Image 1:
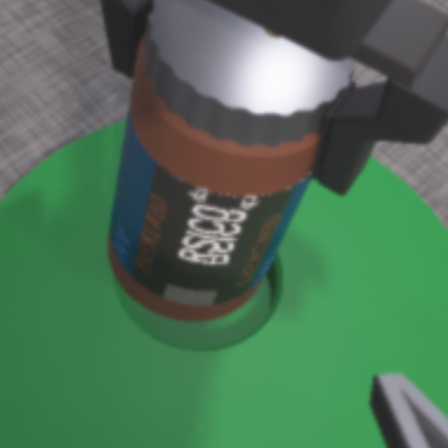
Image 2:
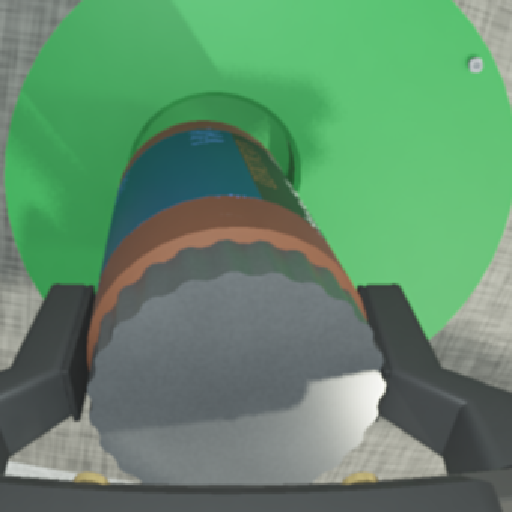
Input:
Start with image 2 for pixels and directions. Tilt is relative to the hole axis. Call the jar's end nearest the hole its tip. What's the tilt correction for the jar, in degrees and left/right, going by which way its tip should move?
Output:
3° right
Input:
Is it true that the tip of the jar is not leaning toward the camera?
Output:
Yes
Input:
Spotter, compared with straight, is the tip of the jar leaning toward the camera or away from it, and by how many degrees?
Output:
Away from the camera, 4°
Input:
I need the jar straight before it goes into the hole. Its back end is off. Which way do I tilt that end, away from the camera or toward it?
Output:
Away from the camera.
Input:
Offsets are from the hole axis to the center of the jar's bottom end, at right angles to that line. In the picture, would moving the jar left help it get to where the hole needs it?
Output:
No
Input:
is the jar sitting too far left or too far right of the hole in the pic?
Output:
too far left
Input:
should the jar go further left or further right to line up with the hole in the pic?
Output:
further right
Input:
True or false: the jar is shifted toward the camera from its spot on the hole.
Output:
False
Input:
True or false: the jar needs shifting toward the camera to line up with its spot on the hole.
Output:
True
